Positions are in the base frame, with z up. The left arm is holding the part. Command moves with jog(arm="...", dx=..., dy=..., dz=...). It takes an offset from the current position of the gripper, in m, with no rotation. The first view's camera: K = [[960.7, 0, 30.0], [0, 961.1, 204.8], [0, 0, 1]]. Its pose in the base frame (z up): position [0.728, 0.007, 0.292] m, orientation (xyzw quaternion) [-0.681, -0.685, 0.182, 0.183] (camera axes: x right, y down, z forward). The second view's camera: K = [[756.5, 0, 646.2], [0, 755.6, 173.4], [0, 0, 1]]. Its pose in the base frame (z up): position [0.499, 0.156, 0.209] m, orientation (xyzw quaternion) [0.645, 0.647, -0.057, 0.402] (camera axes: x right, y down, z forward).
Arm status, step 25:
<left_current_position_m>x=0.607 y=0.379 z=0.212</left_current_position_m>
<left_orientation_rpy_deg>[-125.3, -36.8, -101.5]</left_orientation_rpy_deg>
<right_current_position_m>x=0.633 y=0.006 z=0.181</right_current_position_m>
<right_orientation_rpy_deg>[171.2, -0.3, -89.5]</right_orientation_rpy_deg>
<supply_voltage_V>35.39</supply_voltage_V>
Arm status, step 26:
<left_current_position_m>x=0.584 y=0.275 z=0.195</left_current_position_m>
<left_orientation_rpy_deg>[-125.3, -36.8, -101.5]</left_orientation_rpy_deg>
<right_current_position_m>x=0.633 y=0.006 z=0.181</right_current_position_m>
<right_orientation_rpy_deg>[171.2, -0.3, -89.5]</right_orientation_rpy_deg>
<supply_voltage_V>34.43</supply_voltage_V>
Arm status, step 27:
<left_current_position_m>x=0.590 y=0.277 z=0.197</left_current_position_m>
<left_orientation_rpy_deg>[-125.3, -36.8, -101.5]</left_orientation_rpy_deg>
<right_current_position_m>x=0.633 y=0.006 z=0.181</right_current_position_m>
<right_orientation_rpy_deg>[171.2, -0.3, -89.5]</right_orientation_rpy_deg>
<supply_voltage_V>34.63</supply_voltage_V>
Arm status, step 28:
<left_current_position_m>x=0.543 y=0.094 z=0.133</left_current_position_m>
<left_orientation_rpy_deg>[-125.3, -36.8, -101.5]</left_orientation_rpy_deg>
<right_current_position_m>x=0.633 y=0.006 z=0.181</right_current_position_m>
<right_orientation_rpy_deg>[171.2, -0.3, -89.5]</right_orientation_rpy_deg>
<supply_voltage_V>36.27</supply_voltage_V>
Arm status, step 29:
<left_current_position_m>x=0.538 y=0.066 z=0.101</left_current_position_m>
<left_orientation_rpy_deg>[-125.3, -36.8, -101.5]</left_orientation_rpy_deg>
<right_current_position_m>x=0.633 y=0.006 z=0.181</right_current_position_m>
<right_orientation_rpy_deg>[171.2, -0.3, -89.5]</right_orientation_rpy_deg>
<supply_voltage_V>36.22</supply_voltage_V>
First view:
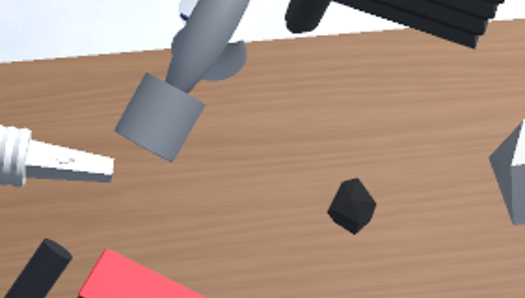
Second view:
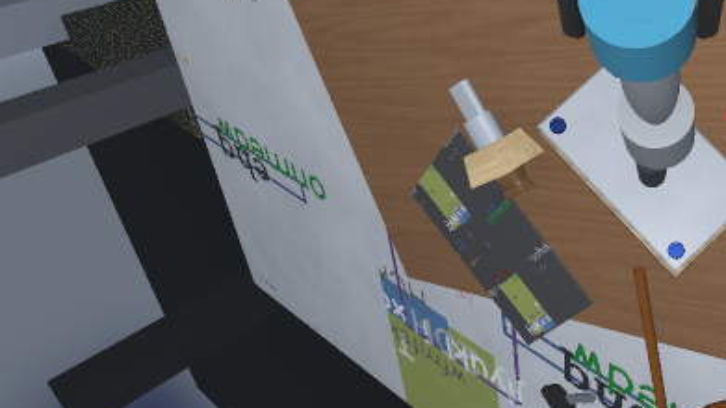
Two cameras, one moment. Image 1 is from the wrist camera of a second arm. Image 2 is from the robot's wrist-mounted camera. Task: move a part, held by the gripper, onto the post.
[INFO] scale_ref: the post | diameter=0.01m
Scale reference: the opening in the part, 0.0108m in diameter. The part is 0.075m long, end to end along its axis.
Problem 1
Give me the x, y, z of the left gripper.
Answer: x=0.538 y=0.066 z=0.101
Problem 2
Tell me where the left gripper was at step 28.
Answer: x=0.543 y=0.094 z=0.133
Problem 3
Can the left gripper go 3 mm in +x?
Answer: jog(arm="left", dx=0.003, dy=0.000, dz=0.000)
